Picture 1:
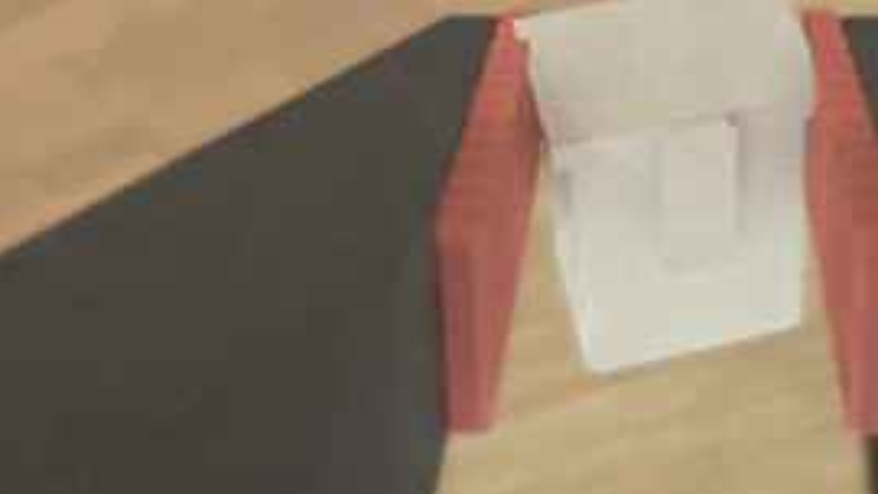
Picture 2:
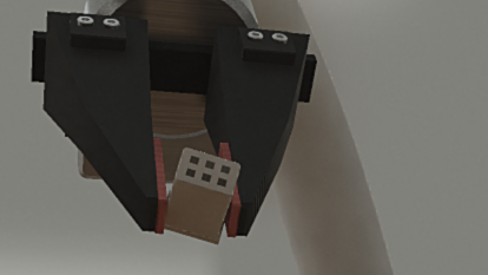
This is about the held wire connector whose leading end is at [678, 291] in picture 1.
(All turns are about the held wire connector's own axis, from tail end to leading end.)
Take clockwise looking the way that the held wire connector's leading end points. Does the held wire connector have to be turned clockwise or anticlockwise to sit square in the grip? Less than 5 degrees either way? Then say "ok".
clockwise
